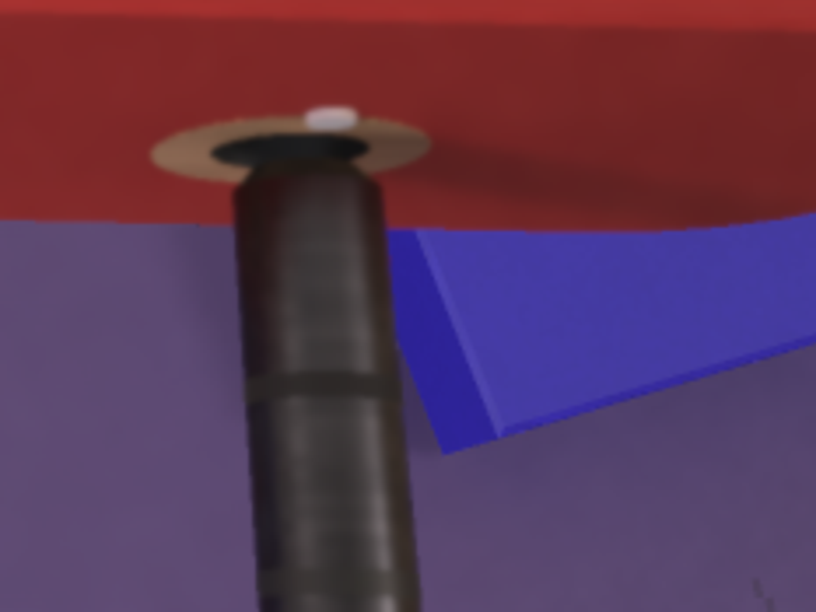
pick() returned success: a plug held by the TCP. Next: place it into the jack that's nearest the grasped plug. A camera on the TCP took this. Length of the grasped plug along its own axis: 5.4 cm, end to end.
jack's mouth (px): (289, 150)
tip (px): (304, 169)
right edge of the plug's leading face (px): (358, 168)
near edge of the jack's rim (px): (287, 131)
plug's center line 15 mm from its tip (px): (333, 534)
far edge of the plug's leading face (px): (305, 181)
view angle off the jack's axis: 76°
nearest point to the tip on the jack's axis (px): (292, 181)
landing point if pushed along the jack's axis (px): (301, 137)
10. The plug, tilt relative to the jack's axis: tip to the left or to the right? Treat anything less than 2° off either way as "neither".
neither
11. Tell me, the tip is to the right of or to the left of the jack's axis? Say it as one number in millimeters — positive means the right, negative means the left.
+1
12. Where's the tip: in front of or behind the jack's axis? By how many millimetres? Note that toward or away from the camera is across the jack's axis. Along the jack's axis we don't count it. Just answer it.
in front, 2 mm
